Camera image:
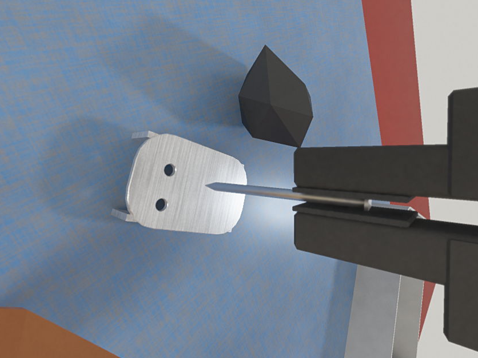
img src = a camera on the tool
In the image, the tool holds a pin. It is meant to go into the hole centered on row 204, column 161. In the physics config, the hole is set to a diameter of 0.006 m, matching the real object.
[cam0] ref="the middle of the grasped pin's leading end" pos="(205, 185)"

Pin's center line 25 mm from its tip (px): (262, 191)
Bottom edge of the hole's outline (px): (160, 211)
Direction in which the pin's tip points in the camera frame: [-0.86, -0.04, 0.51]
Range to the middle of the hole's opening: 13.6 cm
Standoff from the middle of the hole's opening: 31.4 mm
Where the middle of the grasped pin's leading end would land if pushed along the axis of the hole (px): (165, 180)
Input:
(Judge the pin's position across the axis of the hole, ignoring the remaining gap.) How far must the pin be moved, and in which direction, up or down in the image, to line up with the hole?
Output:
11.6 mm down
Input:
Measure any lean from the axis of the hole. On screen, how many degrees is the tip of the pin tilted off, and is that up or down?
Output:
2°, down
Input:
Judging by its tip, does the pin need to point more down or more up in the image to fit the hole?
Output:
up
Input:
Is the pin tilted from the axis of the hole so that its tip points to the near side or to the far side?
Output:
Near side
